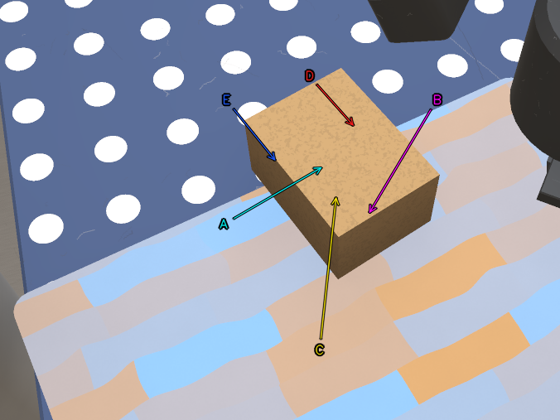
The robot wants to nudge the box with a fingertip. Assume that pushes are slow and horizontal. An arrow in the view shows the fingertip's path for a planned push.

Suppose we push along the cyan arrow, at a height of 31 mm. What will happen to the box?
It slides along with almost no turn.
